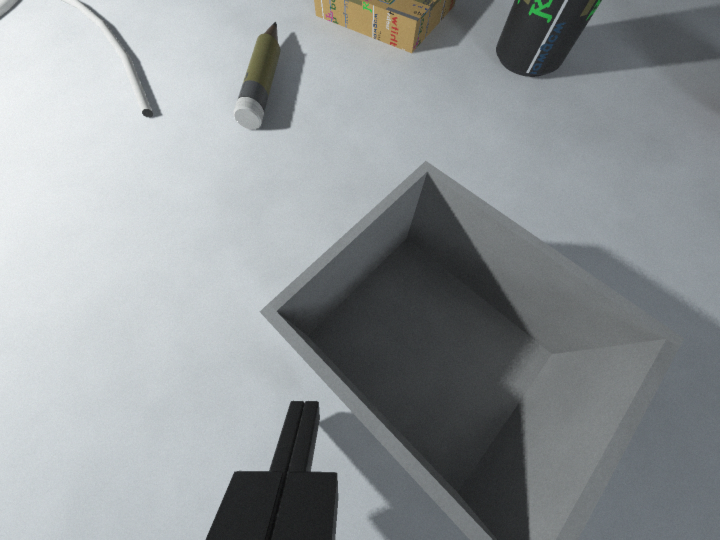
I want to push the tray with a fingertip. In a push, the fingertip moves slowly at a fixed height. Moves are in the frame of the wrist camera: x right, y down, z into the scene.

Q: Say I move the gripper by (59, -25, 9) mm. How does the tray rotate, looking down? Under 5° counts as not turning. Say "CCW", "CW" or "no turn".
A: no turn

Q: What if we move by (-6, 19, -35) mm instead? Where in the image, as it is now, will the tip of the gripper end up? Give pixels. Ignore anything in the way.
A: (267, 518)

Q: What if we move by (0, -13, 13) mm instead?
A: (311, 369)
